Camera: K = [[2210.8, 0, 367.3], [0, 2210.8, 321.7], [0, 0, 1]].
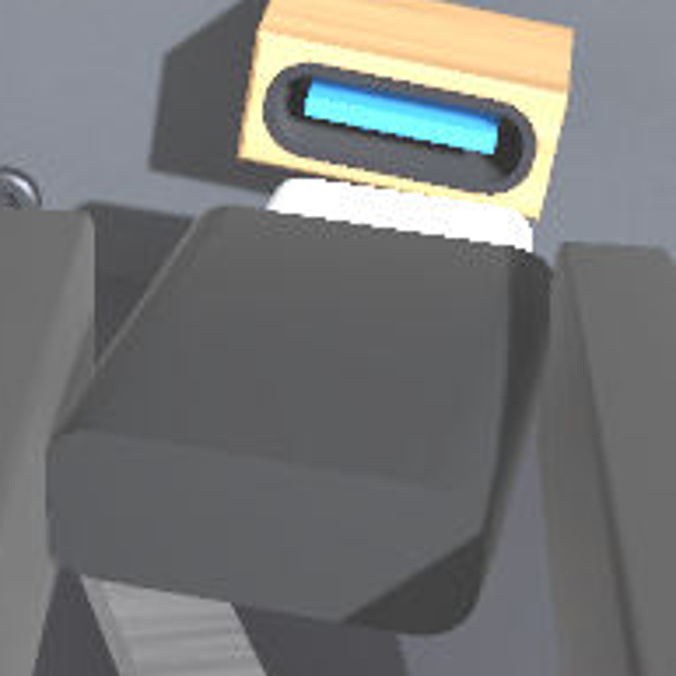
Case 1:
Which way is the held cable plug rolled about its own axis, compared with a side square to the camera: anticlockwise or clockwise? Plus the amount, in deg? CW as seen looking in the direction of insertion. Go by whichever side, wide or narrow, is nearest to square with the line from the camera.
19 deg anticlockwise

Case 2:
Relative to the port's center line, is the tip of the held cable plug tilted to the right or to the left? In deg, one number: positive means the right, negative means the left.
+6

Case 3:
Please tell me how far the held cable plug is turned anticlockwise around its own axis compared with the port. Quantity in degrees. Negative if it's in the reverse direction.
+6

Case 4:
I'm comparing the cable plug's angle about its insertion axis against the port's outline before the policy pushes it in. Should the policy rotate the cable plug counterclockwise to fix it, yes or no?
No.
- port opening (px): (399, 129)
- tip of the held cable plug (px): (401, 225)
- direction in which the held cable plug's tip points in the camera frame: [0.20, -0.44, 0.87]
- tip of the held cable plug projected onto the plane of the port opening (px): (422, 130)
